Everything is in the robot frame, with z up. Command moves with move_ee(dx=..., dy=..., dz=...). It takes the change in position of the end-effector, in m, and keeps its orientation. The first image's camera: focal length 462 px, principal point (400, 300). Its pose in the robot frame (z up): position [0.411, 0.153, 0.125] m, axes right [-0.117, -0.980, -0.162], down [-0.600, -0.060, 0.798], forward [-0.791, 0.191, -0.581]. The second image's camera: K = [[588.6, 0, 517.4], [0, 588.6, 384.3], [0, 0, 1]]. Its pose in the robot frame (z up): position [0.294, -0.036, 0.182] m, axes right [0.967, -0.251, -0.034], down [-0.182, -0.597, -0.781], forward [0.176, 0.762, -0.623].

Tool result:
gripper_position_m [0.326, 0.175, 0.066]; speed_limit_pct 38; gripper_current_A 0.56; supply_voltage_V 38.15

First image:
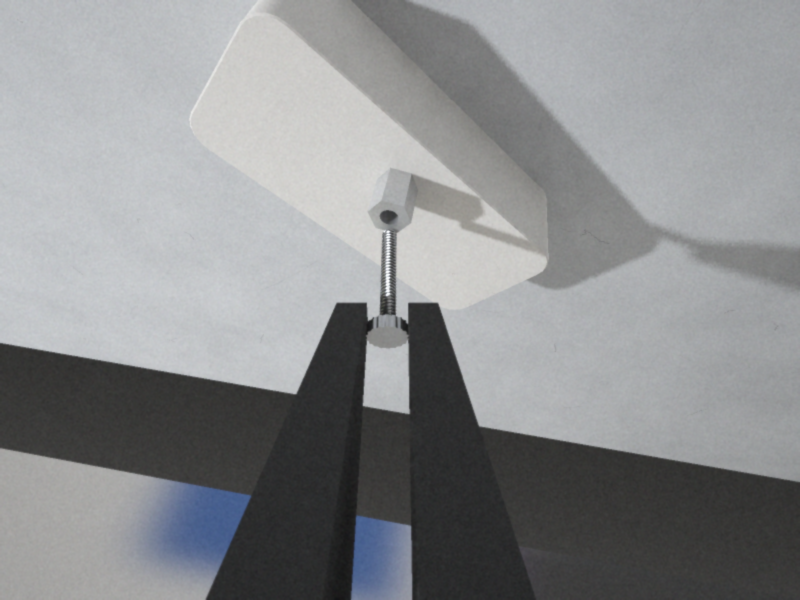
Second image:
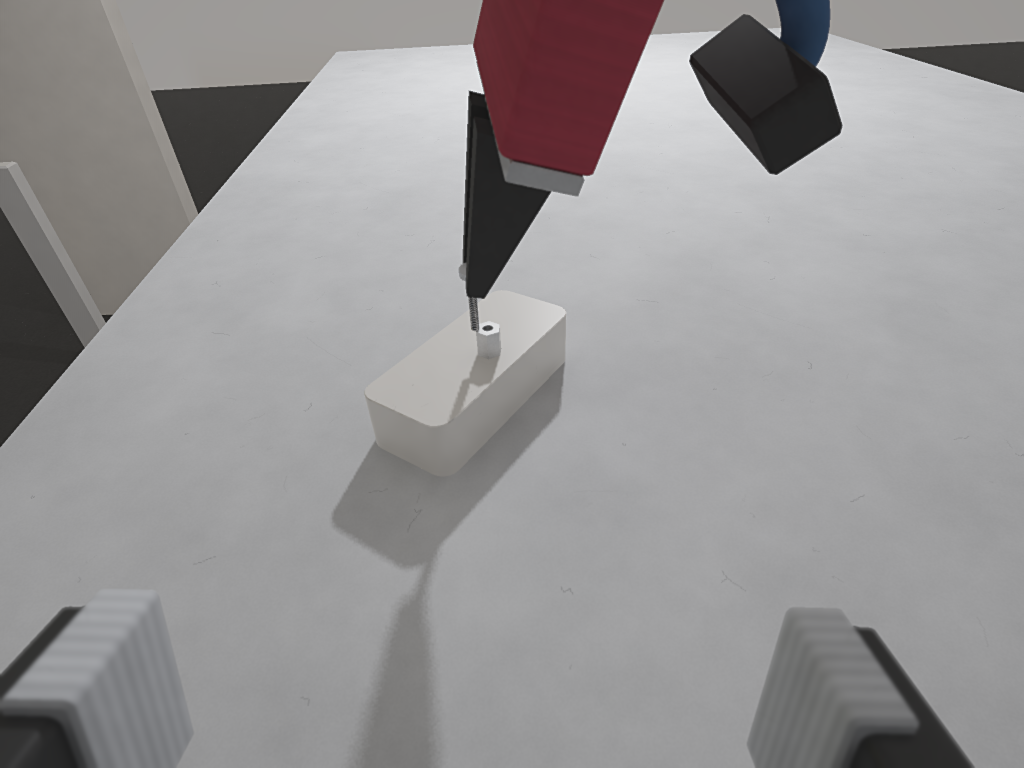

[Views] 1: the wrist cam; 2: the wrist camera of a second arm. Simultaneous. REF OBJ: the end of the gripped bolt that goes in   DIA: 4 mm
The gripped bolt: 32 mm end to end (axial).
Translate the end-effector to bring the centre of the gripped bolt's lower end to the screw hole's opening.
move_ee(dx=0.005, dy=-0.001, dz=0.000)
